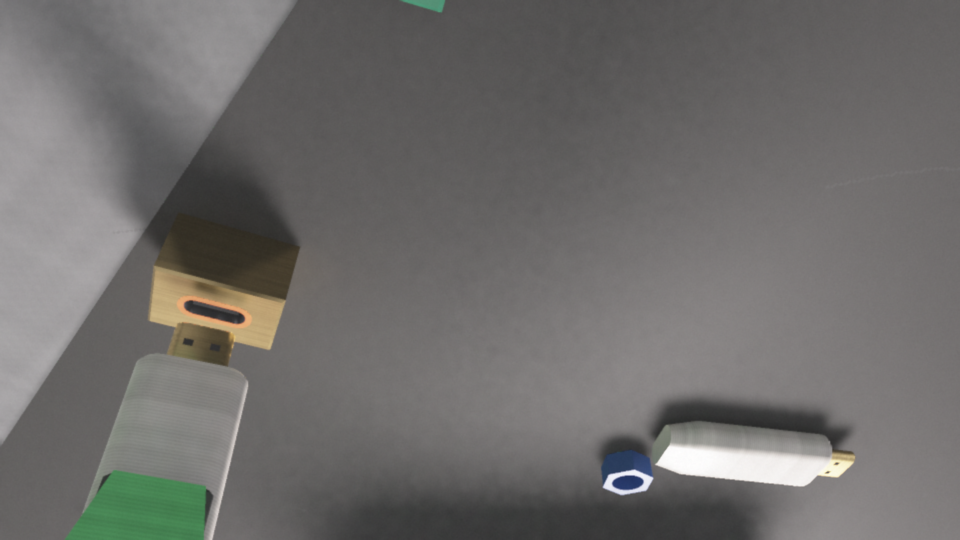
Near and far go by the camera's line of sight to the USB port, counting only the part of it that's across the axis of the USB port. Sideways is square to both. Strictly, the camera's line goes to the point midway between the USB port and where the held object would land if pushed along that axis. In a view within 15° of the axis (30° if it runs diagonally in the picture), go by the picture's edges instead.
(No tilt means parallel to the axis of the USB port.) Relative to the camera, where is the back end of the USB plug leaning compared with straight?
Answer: Away from the camera
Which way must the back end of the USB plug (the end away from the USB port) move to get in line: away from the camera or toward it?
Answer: Toward it
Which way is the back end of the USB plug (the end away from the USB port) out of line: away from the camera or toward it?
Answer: Away from the camera
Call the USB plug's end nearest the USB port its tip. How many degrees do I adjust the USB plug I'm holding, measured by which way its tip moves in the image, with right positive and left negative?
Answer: 3°
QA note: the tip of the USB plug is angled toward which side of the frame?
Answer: Left
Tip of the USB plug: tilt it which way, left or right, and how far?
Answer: 3° to the right
